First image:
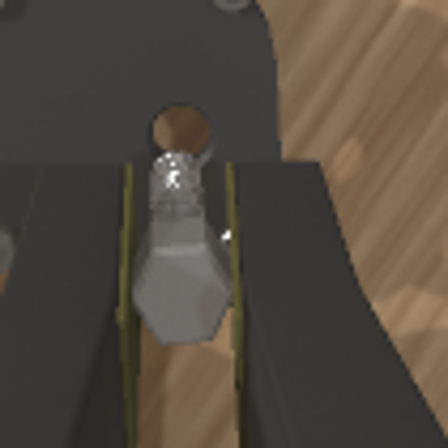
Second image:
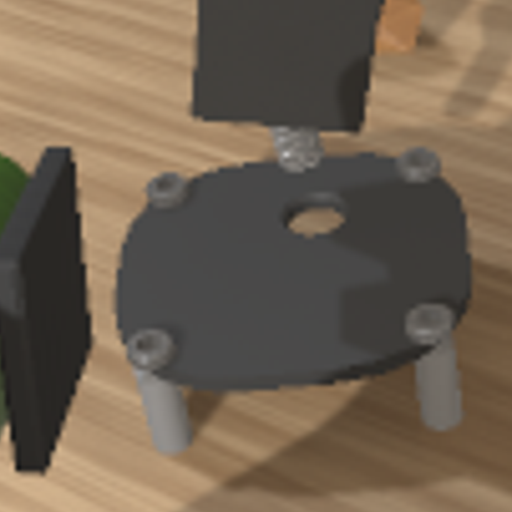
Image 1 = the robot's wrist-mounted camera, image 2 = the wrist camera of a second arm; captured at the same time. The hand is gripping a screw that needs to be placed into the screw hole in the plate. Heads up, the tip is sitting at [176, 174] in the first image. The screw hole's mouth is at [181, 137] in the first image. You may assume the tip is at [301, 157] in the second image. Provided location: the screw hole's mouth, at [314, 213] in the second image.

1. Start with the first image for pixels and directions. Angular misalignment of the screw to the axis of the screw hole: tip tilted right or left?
Left
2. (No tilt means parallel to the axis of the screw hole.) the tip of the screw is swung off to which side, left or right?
left
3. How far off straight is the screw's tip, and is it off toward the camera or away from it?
5.0°, away from the camera
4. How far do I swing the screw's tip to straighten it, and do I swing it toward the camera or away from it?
5.0°, toward the camera
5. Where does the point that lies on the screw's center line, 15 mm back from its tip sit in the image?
[179, 238]
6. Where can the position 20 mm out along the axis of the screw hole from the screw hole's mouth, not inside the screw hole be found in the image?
[179, 229]
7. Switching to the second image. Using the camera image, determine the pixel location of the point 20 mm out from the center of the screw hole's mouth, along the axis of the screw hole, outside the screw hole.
[293, 84]
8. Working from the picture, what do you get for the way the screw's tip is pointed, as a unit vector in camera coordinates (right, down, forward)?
[0.17, 0.89, 0.43]
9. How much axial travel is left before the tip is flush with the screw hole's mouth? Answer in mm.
9.4 mm
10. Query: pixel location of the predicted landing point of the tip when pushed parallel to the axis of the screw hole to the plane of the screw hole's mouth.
[311, 216]
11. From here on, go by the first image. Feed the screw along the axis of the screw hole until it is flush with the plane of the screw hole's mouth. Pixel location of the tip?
[177, 135]
